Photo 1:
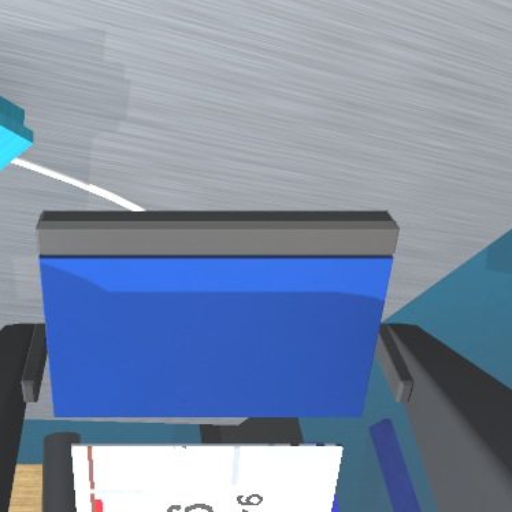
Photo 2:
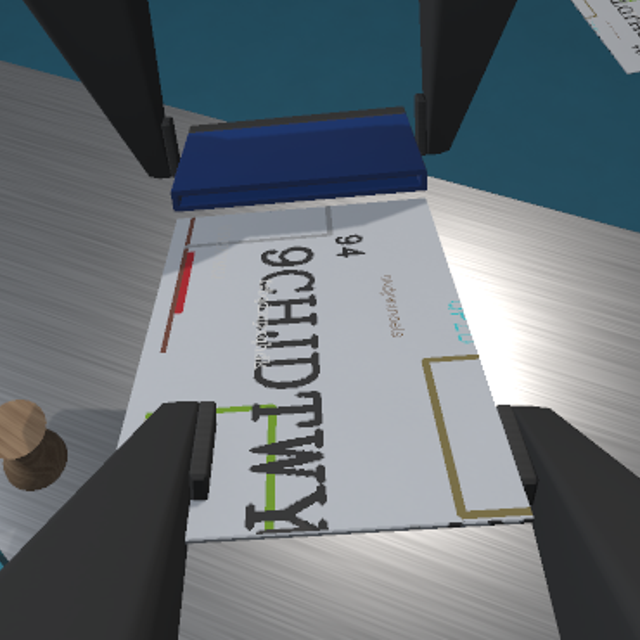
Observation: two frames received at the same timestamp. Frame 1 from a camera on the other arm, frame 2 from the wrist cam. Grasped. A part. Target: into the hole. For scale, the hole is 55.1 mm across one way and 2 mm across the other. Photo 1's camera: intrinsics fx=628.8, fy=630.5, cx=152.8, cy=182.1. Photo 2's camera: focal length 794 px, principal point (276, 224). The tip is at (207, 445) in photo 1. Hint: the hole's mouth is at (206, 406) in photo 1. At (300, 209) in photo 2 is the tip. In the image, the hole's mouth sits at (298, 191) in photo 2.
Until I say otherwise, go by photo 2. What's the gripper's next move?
It's lined up and straight, so slide it straight in.
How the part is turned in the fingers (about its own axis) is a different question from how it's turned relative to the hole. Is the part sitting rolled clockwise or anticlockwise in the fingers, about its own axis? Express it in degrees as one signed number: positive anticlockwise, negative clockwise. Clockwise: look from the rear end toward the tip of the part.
+6.2
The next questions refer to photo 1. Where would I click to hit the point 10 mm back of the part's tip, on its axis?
(205, 479)
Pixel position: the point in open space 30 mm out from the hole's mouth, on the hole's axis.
(201, 510)
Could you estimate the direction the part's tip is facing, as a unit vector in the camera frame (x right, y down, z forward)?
[0.00, -0.90, -0.44]
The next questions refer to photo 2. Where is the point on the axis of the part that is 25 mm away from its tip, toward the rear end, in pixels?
(302, 270)
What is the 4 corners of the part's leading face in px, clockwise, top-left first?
(183, 218), (419, 197), (419, 201), (184, 221)
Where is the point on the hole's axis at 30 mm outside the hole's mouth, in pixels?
(299, 258)
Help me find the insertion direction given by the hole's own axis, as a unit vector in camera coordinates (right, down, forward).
[0.01, -0.48, 0.88]
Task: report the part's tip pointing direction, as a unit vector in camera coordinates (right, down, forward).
[0.01, -0.48, 0.88]
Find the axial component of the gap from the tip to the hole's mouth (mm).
10
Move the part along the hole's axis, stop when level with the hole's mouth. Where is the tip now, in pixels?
(299, 189)
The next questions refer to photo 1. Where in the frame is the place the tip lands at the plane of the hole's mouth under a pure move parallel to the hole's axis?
(209, 407)
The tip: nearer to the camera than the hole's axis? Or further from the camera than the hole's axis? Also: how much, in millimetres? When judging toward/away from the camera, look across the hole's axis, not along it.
0 mm
